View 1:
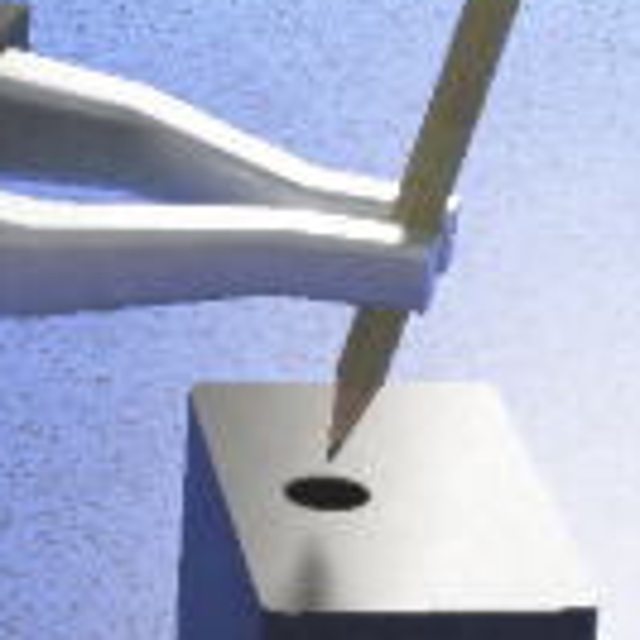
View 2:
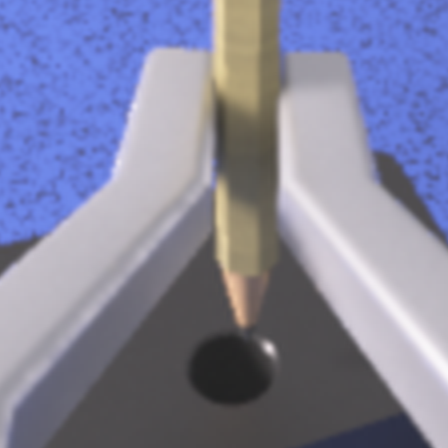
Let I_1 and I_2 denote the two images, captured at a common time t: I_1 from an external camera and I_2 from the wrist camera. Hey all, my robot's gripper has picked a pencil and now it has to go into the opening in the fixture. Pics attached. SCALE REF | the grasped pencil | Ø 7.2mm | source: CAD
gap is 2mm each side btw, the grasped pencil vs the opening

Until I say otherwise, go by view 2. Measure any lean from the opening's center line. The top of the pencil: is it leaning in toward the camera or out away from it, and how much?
Out away from the camera, 14 degrees
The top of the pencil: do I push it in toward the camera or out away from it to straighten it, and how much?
In toward the camera, 14 degrees
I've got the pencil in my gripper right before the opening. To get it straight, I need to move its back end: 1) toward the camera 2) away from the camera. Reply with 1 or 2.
1
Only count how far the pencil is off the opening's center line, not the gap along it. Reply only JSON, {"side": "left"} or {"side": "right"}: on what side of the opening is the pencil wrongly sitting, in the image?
{"side": "right"}
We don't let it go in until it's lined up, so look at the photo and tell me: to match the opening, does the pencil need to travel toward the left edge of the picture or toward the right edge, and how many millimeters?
Toward the left edge, 1.9 mm
